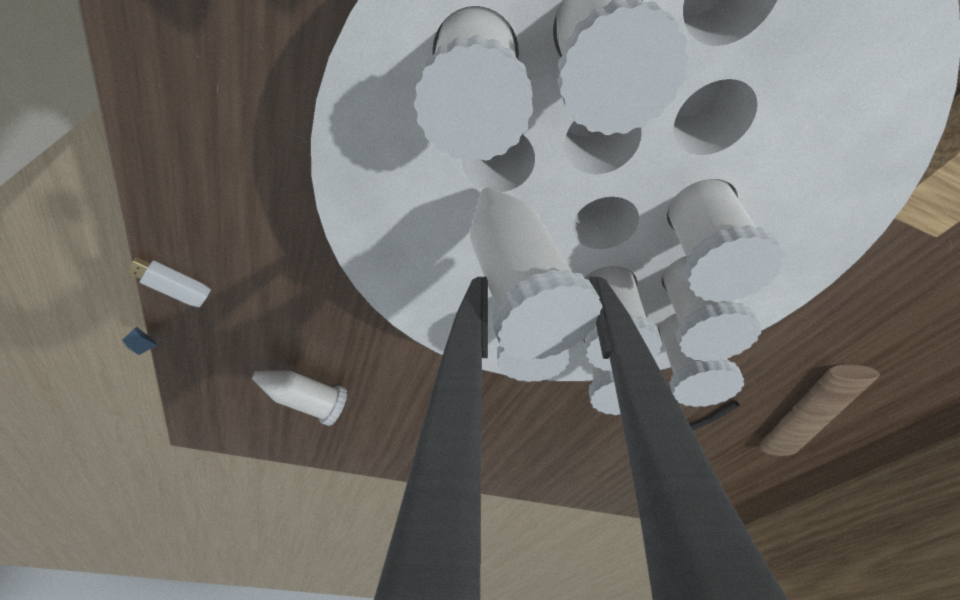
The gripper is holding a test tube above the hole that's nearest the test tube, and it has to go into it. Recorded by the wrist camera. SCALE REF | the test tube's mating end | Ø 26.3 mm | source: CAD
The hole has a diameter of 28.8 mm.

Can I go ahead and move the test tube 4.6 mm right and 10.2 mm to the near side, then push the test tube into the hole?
Not yet. Swing the test tube's back end 15.3° left, pivoting on its tip. Then make that move, and guide it straight in.
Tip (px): x=487, y=194
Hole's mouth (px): x=498, y=161
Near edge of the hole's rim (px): x=498, y=126
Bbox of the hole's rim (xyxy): [462, 126, 535, 192]
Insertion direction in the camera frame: [0.01, -0.73, 0.69]
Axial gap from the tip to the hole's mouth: 7.5 mm
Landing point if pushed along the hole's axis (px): x=487, y=183
